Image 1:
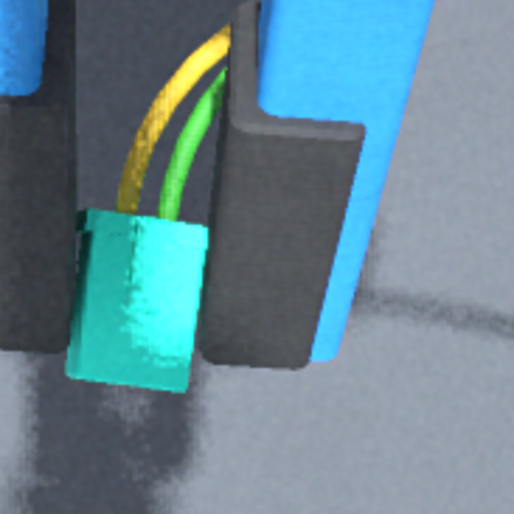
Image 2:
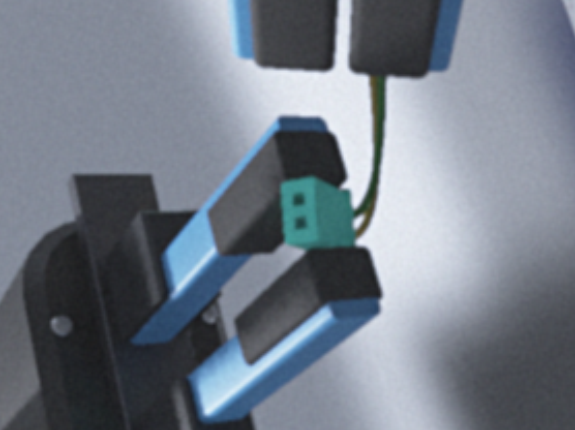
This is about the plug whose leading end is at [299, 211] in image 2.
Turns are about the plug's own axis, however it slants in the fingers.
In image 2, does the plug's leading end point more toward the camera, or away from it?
toward

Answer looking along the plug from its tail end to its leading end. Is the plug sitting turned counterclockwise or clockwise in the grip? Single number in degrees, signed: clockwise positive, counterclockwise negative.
-13

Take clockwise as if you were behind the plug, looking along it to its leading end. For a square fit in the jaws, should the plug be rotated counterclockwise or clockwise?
clockwise

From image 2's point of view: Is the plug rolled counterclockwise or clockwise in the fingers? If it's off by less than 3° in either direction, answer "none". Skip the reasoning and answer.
clockwise

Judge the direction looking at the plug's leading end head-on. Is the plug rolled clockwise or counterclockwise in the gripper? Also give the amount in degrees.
13° clockwise
